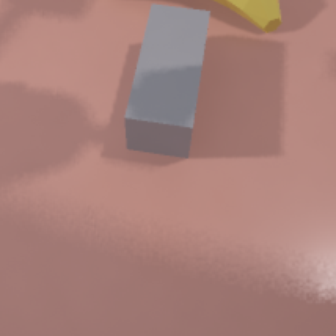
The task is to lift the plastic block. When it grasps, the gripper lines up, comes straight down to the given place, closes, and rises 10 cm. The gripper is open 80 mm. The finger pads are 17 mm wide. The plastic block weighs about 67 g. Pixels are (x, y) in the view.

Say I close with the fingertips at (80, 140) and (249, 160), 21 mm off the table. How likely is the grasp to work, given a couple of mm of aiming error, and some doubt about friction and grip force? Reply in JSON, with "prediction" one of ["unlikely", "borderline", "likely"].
{"prediction": "unlikely"}
